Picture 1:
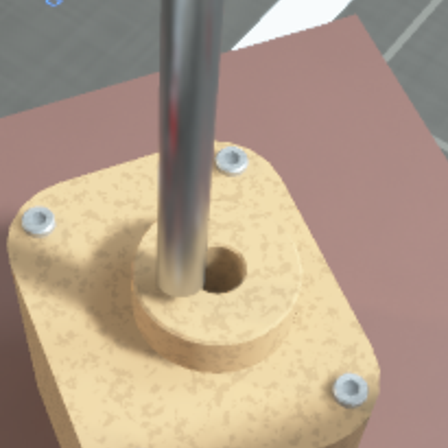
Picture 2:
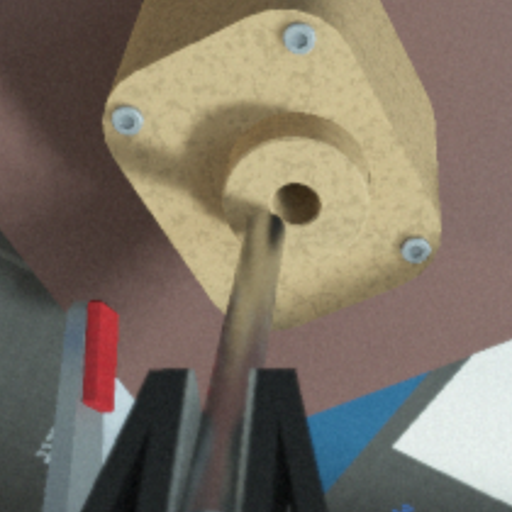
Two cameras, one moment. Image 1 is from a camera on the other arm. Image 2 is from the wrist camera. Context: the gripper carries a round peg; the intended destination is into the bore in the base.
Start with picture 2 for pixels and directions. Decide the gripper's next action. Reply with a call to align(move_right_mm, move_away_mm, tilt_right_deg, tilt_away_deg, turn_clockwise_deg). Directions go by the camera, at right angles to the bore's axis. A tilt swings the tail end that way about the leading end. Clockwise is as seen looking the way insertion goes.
align(3.8, -3.8, 1, 9, 0)
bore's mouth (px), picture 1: x=216, y=268
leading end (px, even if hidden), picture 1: x=180, y=282
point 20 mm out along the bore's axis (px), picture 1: x=224, y=169
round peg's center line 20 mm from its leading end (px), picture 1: x=185, y=161
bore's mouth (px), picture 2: x=295, y=205
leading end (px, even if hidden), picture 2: x=266, y=229
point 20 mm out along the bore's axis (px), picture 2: x=287, y=283
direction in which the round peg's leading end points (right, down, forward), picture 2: [0.02, -0.52, 0.85]
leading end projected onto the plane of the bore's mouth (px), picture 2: x=266, y=224
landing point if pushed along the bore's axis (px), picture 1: x=180, y=288
